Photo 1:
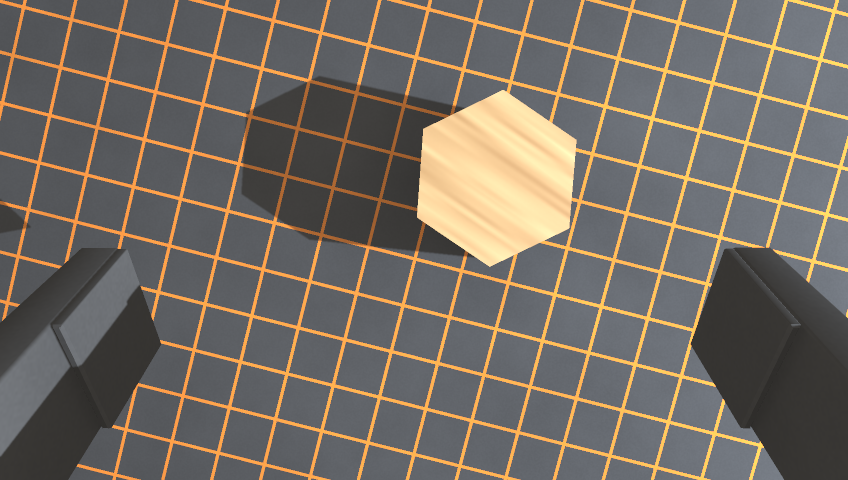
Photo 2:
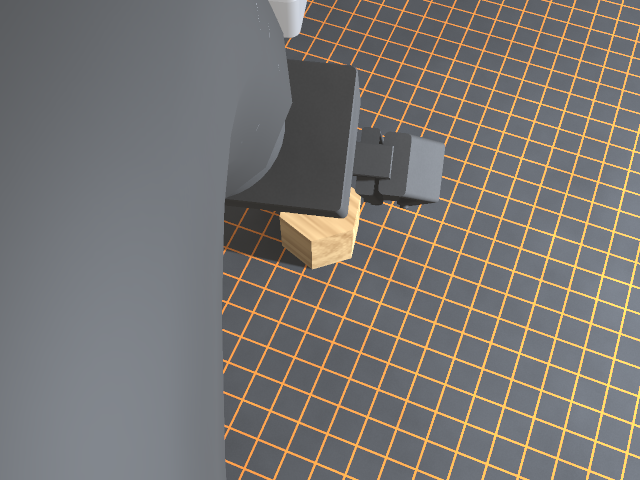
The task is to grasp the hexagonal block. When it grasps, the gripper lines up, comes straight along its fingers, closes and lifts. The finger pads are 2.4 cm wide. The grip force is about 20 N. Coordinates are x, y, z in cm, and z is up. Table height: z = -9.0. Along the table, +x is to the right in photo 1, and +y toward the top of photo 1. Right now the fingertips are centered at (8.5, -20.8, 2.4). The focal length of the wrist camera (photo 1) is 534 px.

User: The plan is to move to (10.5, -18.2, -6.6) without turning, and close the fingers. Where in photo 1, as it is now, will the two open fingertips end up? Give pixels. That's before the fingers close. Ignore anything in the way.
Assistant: (329, 192) and (630, 191)

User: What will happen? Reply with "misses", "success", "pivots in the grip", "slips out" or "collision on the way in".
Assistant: success
